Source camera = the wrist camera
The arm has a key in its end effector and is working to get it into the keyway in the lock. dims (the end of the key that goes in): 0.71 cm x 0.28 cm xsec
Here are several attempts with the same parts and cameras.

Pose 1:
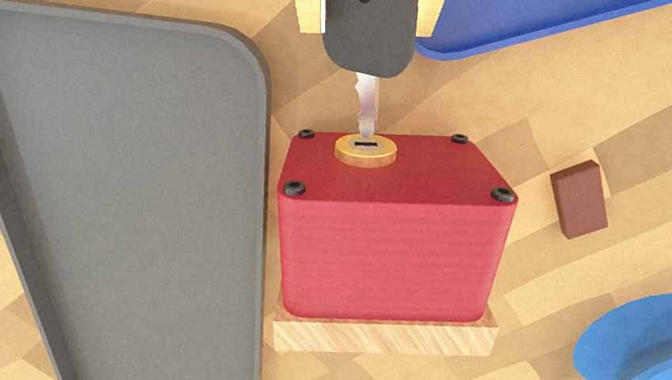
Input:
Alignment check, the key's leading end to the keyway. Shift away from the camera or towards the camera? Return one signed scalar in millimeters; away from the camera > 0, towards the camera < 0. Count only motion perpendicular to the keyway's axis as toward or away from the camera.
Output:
-1.7

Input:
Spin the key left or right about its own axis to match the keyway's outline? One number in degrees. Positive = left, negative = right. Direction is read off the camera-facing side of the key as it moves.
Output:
-30

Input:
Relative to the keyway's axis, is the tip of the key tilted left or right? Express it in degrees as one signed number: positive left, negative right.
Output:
-3

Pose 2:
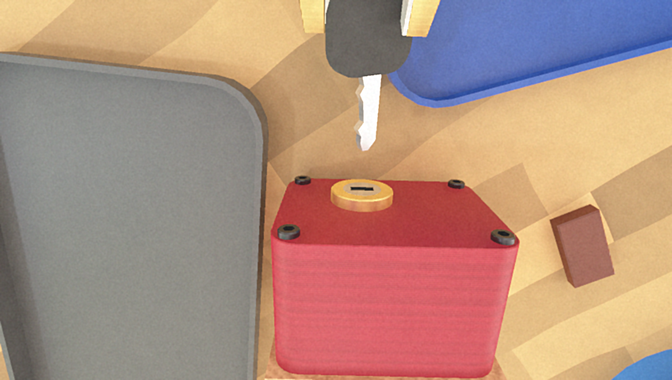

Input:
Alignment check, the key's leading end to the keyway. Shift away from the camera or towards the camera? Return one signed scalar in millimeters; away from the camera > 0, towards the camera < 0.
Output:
1.3

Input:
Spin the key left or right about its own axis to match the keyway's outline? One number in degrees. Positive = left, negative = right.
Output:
32

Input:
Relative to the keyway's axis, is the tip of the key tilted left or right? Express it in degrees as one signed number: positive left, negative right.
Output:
1

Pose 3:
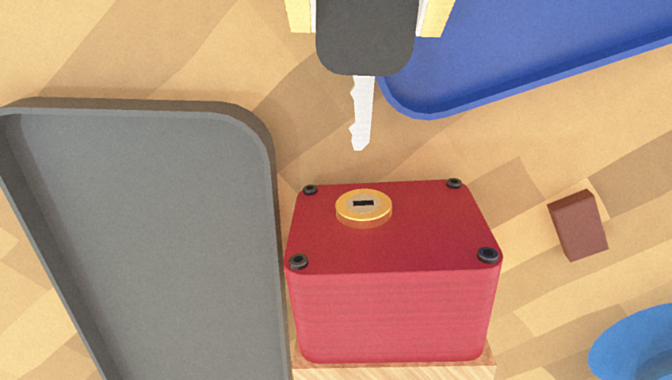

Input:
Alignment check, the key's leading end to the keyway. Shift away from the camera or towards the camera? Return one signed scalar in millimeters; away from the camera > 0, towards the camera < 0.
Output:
6.1

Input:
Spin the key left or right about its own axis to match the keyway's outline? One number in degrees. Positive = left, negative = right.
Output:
1

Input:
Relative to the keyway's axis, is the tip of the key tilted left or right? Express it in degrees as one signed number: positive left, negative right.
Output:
6

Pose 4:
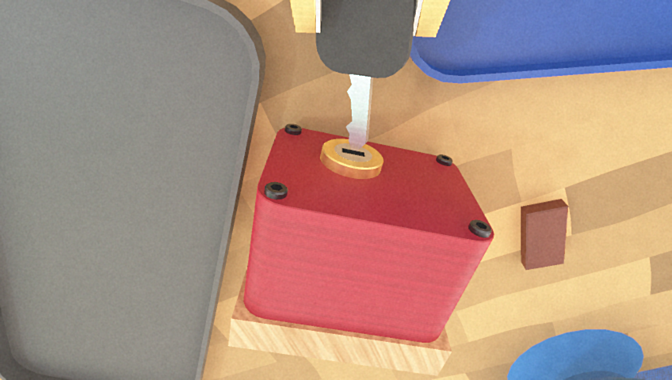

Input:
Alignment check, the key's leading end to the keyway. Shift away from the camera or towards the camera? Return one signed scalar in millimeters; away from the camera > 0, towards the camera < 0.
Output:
3.2

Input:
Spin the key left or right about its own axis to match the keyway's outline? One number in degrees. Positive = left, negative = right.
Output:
-23

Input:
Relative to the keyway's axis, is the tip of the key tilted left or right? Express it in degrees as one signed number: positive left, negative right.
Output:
-10

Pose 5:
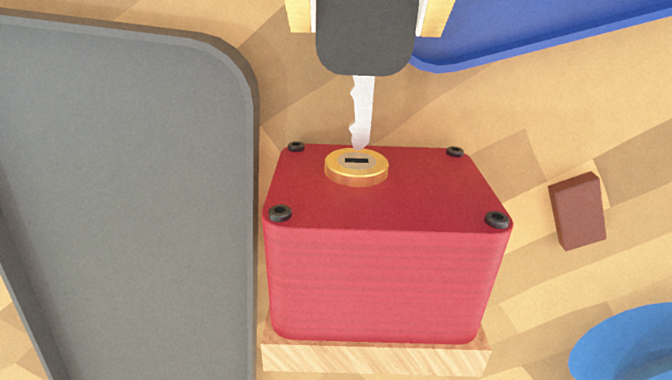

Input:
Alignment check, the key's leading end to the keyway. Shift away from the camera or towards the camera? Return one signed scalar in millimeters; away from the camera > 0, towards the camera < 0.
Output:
0.0

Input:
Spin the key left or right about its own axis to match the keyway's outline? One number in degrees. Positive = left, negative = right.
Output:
0

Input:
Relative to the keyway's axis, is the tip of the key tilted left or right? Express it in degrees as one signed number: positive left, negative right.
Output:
0

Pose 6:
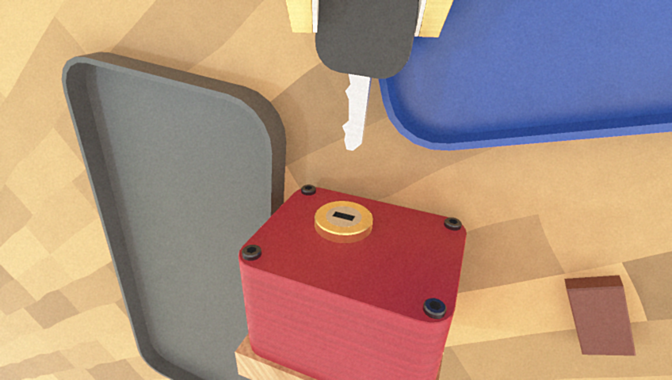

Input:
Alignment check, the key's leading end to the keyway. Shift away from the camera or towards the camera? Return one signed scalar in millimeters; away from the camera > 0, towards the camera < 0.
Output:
0.5

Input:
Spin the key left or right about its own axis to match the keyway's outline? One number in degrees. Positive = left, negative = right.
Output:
4

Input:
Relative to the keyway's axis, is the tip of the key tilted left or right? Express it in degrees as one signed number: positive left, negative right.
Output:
3

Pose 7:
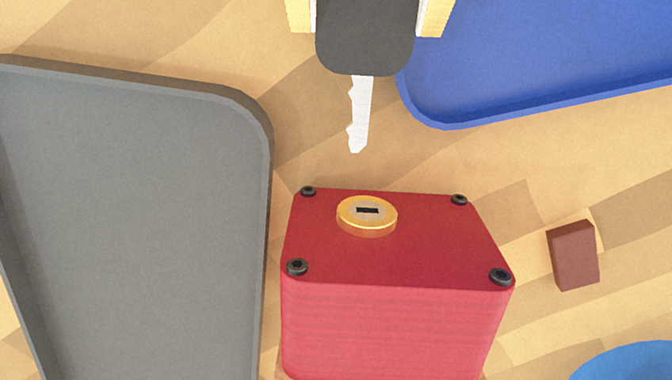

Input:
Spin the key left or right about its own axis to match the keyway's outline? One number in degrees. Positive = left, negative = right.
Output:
0

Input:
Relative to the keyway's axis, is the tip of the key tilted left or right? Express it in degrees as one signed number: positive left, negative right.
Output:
0

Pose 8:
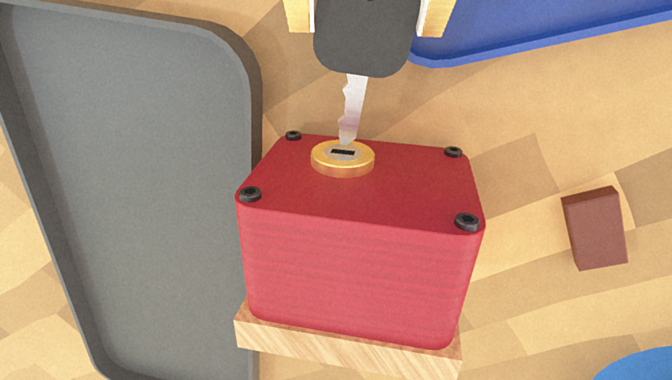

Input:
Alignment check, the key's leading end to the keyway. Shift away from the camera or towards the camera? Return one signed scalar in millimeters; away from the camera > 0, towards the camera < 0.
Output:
-2.2

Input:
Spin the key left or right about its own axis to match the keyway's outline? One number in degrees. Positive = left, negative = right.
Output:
10

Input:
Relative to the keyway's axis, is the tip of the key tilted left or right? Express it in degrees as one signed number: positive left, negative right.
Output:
7
